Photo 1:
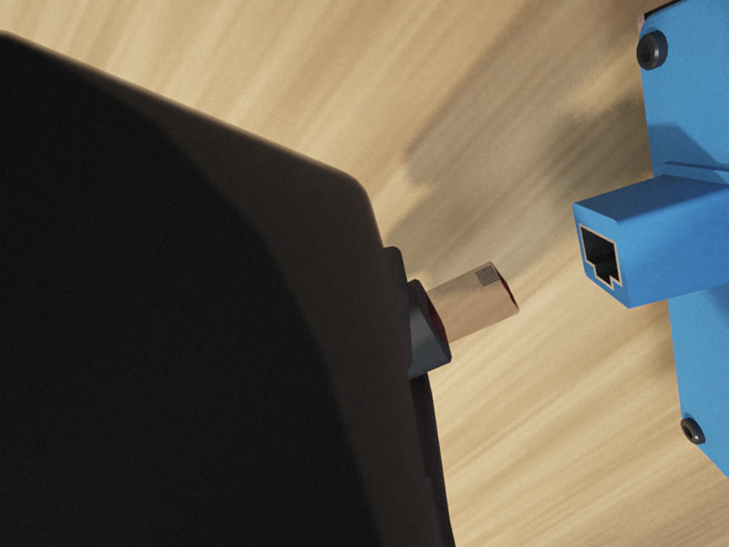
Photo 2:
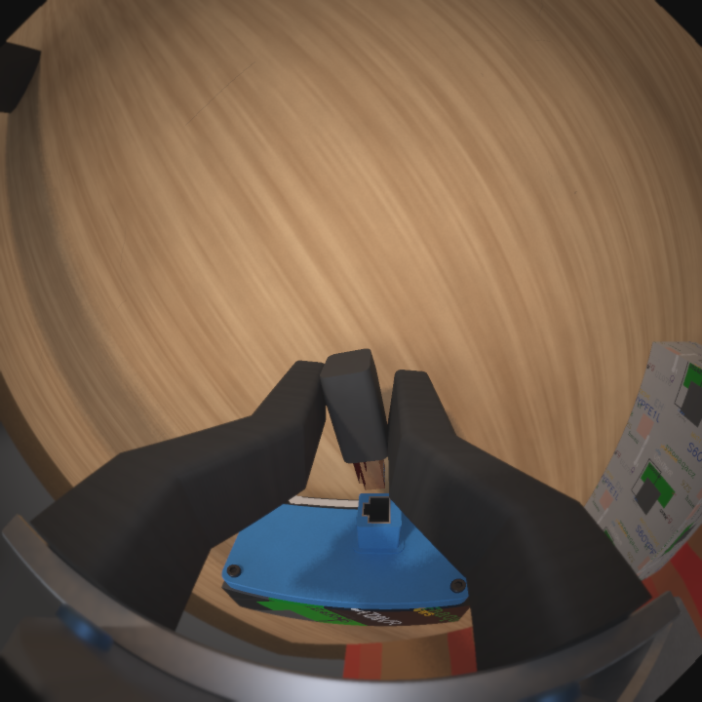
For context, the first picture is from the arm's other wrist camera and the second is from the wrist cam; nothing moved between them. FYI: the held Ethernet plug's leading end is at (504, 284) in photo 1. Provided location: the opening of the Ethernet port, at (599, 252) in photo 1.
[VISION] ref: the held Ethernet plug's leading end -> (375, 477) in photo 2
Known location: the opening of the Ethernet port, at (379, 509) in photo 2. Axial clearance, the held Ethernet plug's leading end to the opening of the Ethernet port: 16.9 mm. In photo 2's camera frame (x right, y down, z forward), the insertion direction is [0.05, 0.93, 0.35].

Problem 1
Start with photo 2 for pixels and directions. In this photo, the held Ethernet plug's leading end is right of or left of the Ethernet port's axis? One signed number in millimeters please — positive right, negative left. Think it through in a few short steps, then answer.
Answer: Leading end at (375, 477), Ethernet port at (379, 509)
Gap along the axis ≈ 16.9 mm
Pushed straight in, it lands at (375, 507)
Its miss has a component of 4.0 px left
Scale that way ≈ 2.66 px/mm
Offset = 4.0 / 2.66 = 1.5 mm
Answer: -1.5
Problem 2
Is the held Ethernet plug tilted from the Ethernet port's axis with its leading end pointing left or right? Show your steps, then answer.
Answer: Leading end at (375, 477)
30 mm back along its center line: (357, 405)
If it were straight, that would be at (374, 403)
The difference has a component of 17.6 px left
At about 3.5 px/mm, that's 17.6 / 3.5 = 5.0 mm
Its tail end leans asin(5.0 / 30) = 10° that way, so its leading end points right
Answer: right
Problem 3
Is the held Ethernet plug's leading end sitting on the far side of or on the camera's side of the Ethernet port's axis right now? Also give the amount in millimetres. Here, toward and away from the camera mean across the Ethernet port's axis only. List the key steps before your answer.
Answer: Photo 2: leading end at (375, 477), Ethernet port at (379, 509)
Photo 1: leading end at (504, 284), Ethernet port at (599, 252)
Let g be the gap along the axis, d the offset away from photo 2's camera, and s the offset to the right in photo 2
s ≈ -1.5 mm
In photo 2 it looks 11.3 mm out along the axis: 0.61 g + 0.79 d + 0.01 s = 11.3
In photo 1 it looks 16.5 mm out along the axis: 0.94 g + 0.31 d - 0.14 s = 16.5
Solving: g = 16.9 mm, d = 1.3 mm
Answer: far side, 1.3 mm
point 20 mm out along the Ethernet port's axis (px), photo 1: (488, 284)
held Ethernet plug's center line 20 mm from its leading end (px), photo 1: (412, 326)
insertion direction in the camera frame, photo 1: [0.93, -0.30, -0.20]
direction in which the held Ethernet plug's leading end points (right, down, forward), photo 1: [0.86, -0.44, -0.24]
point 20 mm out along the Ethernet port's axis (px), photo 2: (379, 473)
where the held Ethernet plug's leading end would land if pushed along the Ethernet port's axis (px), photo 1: (597, 257)
